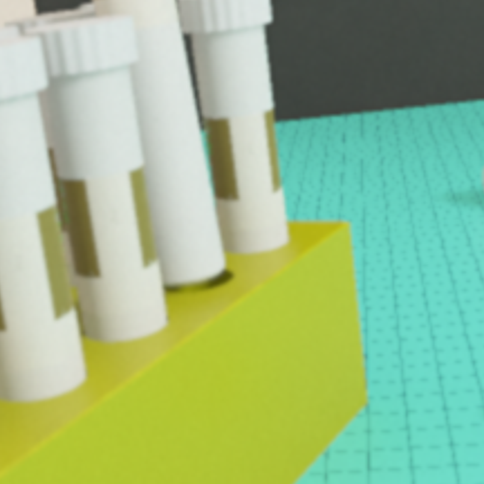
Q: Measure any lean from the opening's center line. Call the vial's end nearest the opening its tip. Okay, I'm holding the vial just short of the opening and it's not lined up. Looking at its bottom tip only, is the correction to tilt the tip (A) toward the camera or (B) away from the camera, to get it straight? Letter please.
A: B

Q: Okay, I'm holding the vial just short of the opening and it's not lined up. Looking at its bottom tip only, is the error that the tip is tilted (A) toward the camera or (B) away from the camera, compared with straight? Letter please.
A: A

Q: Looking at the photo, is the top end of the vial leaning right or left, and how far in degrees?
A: Left, 3°

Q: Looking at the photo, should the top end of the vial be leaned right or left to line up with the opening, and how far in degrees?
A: Right, 3°

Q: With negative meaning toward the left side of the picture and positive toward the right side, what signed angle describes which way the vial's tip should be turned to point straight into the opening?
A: -3°

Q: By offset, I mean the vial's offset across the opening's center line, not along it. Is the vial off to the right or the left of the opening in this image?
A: The left

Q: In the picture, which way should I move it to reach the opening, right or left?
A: right

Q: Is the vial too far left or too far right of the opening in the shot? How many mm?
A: Left, 1.7 mm

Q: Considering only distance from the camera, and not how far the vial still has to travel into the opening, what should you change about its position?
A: Move it farther from the camera

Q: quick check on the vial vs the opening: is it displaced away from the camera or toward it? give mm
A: toward the camera, 4.2 mm

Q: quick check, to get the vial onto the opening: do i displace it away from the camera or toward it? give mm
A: away from the camera, 4.2 mm
